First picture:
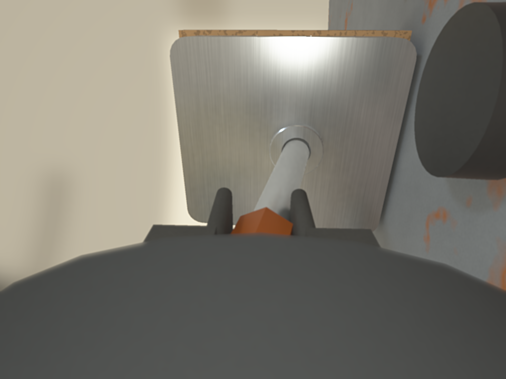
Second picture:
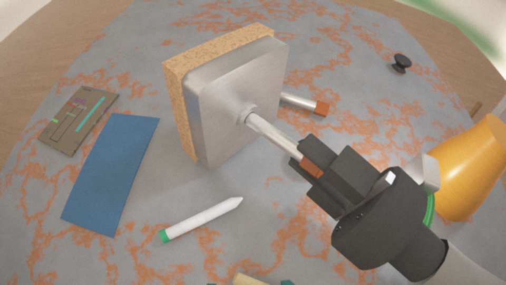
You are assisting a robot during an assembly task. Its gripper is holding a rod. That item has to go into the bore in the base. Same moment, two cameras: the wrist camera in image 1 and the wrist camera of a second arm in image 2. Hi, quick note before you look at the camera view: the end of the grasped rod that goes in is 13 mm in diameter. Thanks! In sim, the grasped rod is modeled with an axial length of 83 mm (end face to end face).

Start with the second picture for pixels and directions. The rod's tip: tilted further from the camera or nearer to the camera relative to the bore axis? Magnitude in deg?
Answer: 7° further

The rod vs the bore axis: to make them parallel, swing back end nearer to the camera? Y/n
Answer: No
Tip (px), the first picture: [296, 152]
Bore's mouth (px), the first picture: [296, 151]
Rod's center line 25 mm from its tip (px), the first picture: [287, 174]
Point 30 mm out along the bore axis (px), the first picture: [295, 177]
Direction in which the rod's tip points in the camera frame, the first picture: [0.26, -0.48, 0.84]
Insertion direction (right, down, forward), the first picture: [0.13, -0.46, 0.88]
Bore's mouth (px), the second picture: [249, 118]
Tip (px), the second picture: [250, 118]
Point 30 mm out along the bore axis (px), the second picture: [273, 136]
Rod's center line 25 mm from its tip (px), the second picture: [269, 132]
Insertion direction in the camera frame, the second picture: [-0.71, -0.59, 0.39]
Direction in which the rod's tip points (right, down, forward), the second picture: [-0.69, -0.52, 0.50]
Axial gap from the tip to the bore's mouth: 1.0 mm
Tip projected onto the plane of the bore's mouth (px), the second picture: [249, 118]
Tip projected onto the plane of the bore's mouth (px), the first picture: [296, 151]
